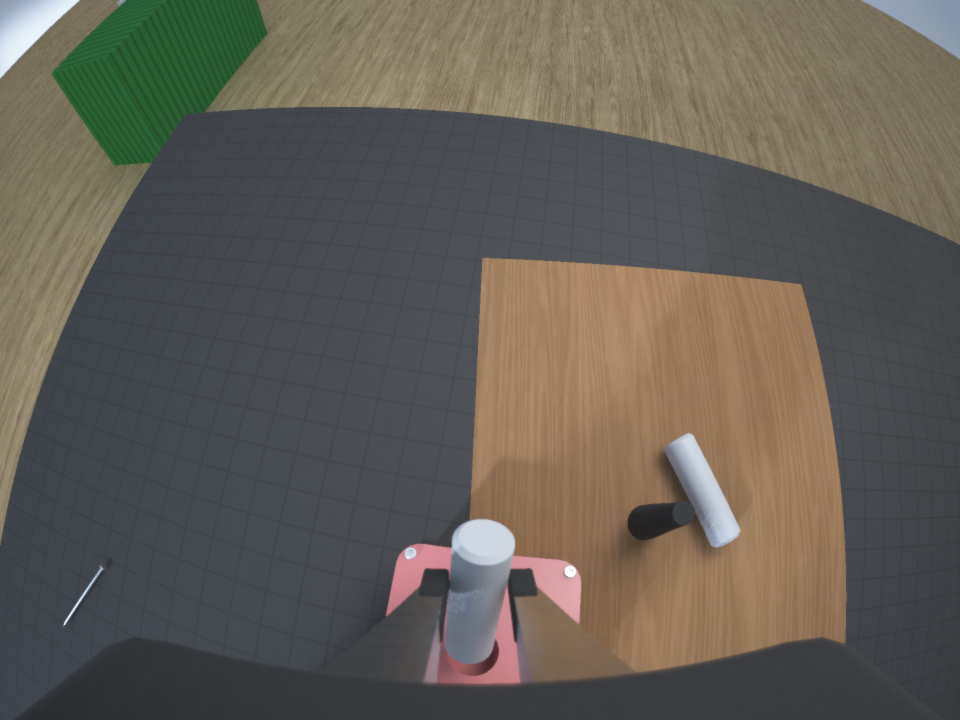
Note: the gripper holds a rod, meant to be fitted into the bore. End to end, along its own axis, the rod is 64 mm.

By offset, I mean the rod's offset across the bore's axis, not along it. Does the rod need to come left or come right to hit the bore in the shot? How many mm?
Right, 2 mm
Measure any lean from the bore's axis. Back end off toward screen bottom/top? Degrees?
Toward screen top, 24°
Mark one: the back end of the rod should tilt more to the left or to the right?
left
